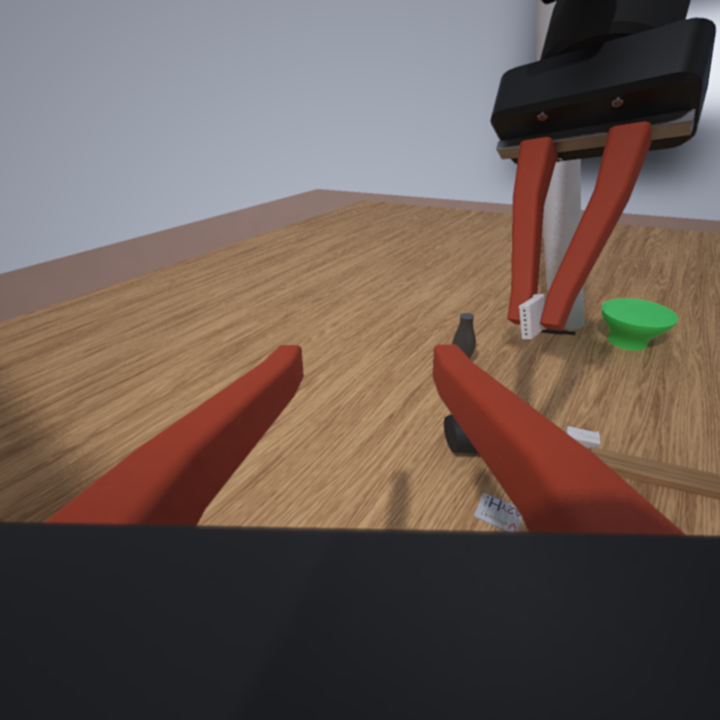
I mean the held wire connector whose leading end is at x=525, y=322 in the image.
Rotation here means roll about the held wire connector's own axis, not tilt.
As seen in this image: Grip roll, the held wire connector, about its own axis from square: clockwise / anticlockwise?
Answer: Anticlockwise
